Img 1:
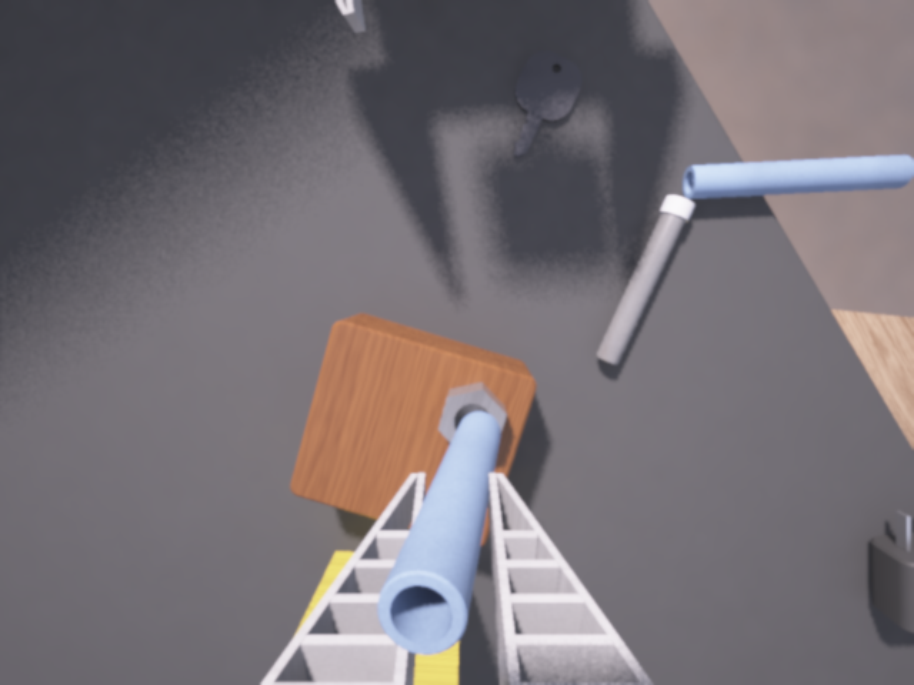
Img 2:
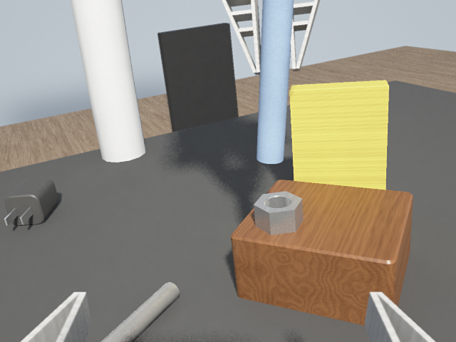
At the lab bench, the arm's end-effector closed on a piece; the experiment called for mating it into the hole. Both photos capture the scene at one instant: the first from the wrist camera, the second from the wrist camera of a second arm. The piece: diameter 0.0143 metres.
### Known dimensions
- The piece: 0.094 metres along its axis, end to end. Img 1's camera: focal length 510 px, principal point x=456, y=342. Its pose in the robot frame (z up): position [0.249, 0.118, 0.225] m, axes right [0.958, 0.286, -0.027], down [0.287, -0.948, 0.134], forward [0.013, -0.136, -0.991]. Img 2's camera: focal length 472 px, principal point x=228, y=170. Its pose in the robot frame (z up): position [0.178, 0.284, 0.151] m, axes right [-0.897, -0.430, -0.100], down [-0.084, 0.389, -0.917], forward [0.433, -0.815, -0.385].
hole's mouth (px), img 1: x=472, y=422
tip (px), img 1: x=479, y=432
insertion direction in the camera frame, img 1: [0.03, -0.13, 0.99]
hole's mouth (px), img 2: x=278, y=201
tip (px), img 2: x=270, y=158
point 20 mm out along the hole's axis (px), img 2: x=275, y=168
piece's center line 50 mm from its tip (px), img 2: x=274, y=63
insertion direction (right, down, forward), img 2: [0.10, 0.92, 0.39]
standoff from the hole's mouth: 28.0 mm
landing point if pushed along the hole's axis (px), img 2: x=273, y=205
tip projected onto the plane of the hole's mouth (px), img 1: x=478, y=410
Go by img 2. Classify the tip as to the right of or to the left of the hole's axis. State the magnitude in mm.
left, 2.7 mm
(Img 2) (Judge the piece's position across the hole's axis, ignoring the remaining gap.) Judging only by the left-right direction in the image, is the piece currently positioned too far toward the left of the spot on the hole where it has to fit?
Yes
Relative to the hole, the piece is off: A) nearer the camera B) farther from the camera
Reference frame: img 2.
A
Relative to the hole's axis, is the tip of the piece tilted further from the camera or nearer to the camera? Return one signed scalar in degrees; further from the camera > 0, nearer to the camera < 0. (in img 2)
+1
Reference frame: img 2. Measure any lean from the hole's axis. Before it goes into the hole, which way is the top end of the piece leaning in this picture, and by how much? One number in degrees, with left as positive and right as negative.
-6°
